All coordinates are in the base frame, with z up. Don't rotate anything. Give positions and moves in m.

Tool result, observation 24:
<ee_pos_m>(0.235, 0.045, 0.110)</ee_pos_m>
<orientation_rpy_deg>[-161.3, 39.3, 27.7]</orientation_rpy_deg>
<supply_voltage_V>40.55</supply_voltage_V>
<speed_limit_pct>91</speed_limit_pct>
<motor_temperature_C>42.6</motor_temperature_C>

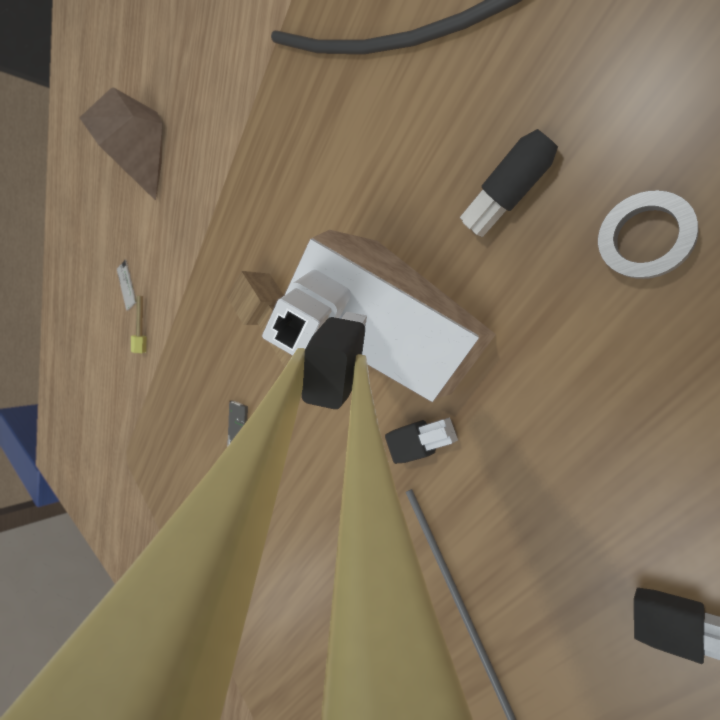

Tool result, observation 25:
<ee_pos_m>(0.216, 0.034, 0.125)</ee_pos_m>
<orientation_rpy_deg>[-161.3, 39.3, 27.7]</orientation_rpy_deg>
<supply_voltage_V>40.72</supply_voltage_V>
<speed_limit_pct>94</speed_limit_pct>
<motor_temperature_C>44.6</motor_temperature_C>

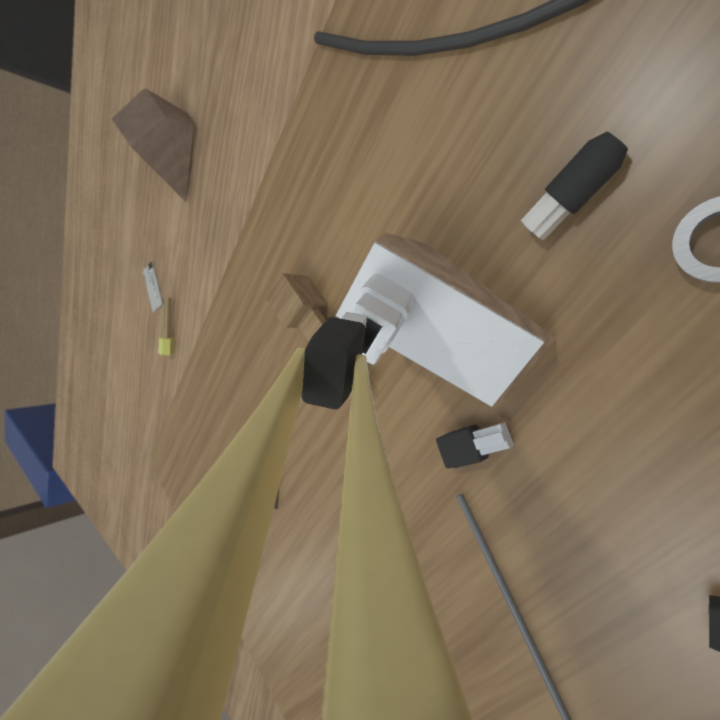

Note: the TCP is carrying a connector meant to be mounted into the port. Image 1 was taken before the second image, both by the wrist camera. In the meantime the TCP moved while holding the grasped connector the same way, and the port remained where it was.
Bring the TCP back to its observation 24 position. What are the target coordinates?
(0.235, 0.045, 0.110)
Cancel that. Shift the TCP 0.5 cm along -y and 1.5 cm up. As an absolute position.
(0.216, 0.029, 0.140)
